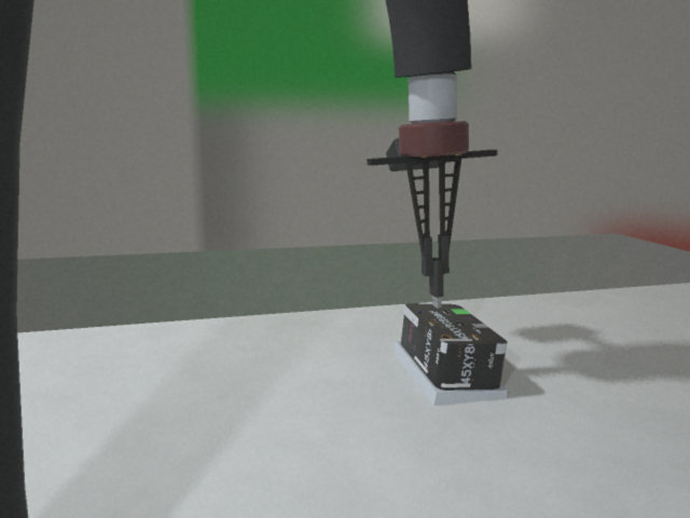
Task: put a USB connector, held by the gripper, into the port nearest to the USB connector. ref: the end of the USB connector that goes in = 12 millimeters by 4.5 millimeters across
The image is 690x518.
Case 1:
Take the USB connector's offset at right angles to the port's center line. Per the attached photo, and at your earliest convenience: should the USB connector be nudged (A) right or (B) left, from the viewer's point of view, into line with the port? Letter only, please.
B

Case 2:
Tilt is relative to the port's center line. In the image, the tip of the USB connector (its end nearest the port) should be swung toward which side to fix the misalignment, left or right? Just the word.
left
